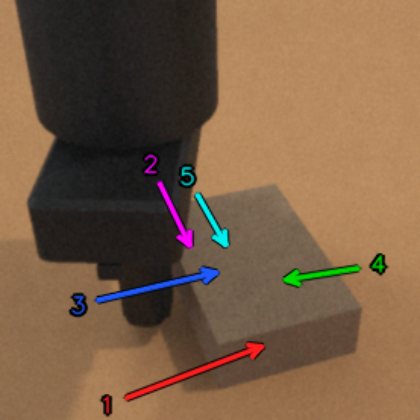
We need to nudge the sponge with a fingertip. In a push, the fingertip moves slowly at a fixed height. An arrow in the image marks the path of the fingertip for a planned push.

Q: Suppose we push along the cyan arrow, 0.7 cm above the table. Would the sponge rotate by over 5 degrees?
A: No.
